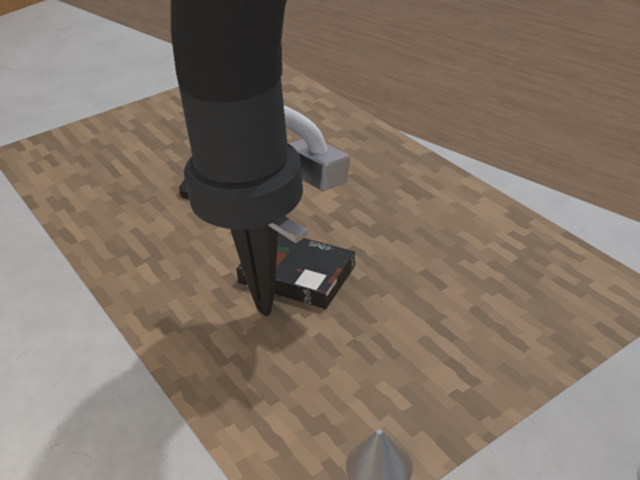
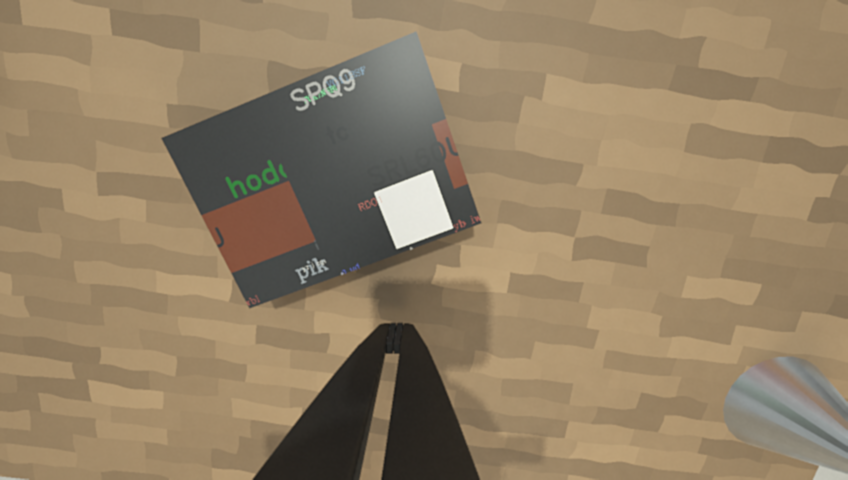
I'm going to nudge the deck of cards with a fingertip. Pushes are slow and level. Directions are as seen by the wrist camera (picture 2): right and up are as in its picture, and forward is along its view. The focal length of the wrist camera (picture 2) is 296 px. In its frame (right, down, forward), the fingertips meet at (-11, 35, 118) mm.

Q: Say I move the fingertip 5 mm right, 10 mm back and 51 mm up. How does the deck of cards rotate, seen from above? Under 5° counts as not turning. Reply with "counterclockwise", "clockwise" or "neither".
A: counterclockwise

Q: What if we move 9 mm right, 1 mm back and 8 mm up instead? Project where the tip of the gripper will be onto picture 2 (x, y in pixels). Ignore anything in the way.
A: (420, 306)

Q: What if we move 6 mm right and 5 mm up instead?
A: (412, 315)
